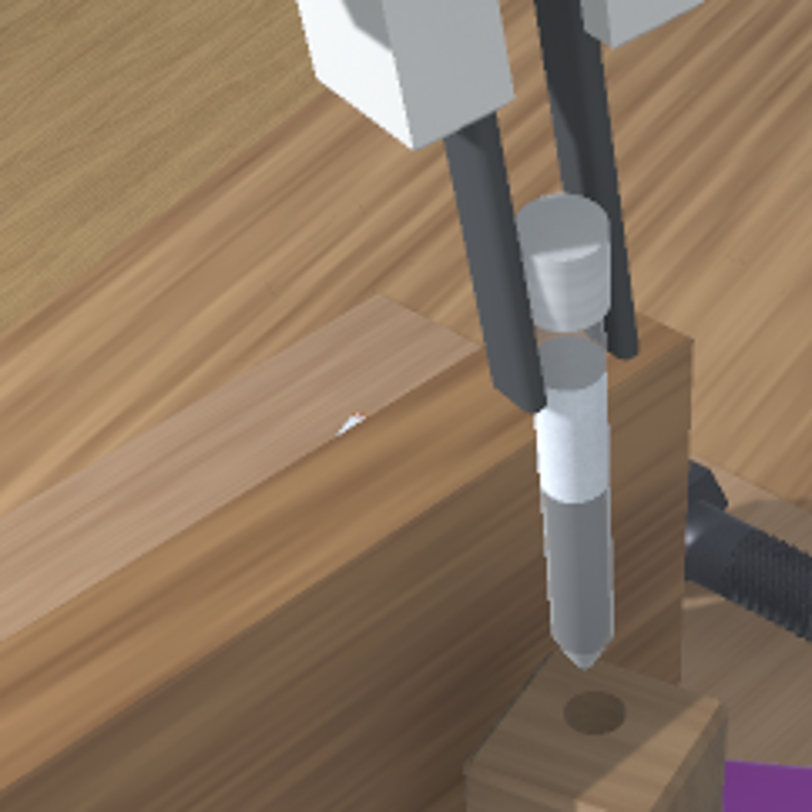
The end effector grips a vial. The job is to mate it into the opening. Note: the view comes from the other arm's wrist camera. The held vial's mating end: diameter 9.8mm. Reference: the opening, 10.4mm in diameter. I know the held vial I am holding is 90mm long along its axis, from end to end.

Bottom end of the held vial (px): (584, 662)
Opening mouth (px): (594, 712)
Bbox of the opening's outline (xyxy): [563, 691, 626, 734]
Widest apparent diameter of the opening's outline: 63 px
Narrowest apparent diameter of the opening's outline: 44 px
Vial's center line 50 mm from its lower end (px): (573, 450)
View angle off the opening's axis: 46°
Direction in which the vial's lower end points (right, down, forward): [0.00, 0.51, 0.86]
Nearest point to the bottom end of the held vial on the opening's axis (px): (594, 663)
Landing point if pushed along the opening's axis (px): (585, 712)
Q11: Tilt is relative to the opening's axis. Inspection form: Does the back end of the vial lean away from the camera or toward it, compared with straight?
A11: The back end leans 12° toward the camera.
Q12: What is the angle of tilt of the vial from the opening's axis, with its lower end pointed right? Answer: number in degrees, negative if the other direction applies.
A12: 2
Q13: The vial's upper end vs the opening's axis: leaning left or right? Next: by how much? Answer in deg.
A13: Left, 2°
